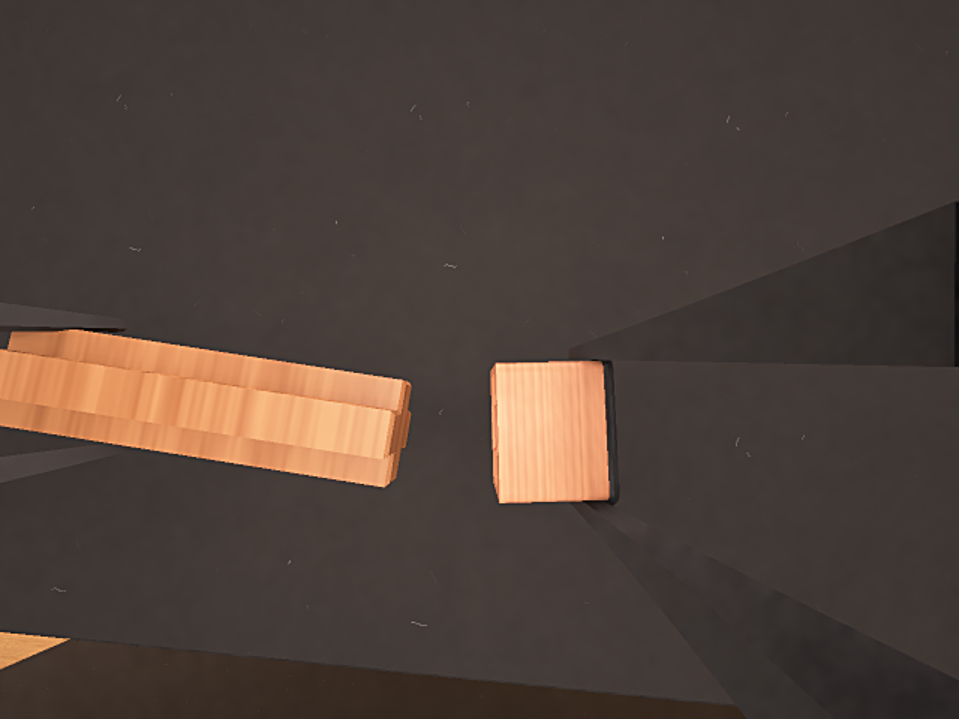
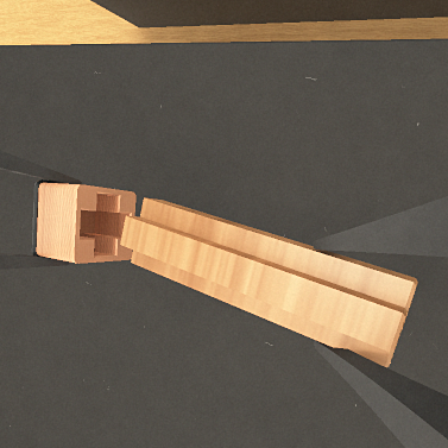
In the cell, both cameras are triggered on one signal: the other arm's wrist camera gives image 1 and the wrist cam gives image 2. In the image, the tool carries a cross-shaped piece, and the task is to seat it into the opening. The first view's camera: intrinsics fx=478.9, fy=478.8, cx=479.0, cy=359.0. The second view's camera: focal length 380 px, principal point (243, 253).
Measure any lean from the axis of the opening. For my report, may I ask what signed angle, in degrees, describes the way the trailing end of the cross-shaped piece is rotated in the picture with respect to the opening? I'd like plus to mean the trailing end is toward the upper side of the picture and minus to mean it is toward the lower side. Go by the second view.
-10°

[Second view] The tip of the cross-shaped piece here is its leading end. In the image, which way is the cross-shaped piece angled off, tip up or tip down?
Tip up

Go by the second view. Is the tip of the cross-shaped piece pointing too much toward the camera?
Yes

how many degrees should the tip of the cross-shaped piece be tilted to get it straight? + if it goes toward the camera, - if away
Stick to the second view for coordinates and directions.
-2°

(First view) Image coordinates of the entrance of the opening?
(494, 429)

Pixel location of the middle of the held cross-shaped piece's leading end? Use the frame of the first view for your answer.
(401, 432)

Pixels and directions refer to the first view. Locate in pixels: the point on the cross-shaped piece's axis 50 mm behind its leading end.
(251, 408)

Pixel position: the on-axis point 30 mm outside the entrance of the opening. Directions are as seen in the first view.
(404, 431)

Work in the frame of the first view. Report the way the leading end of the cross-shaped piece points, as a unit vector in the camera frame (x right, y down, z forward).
[0.99, 0.15, -0.02]

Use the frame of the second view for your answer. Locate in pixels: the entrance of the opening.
(107, 225)

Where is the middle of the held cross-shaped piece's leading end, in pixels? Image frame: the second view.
(145, 230)

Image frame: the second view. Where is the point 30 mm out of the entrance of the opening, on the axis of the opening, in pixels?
(147, 230)

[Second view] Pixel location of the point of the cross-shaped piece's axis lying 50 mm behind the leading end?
(226, 259)

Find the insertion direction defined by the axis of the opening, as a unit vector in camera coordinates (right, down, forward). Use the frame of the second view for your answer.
[-0.87, -0.12, 0.47]

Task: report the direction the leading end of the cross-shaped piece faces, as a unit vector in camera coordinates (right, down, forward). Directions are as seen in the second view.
[-0.86, -0.30, 0.43]

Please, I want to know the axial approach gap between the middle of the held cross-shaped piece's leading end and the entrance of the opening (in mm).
31 mm

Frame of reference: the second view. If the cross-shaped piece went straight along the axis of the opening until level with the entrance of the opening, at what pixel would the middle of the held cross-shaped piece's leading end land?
(103, 224)

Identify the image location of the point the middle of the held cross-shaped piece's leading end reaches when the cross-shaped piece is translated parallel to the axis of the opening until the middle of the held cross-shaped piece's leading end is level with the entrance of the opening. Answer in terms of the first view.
(495, 429)

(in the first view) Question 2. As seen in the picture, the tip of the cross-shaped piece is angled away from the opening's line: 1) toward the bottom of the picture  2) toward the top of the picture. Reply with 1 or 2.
1

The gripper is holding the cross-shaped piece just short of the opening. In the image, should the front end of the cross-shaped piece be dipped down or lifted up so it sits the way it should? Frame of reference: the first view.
up
